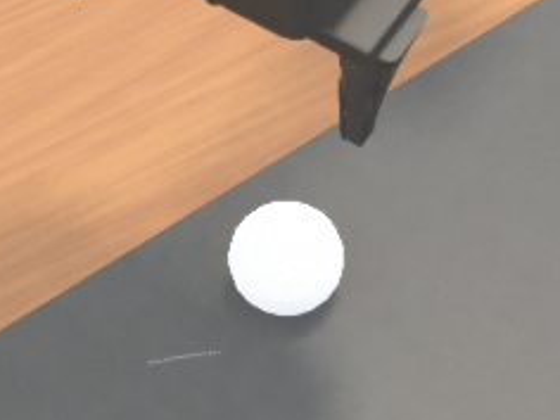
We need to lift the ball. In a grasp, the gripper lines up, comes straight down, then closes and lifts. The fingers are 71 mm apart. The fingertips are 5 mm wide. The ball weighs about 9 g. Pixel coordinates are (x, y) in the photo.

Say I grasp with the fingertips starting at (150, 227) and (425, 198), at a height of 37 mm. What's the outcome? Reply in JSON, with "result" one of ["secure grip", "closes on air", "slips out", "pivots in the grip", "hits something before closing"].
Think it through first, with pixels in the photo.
Way in: clear.
Between the pads: nothing. They close 7 mm short of it.
Answer: {"result": "closes on air"}
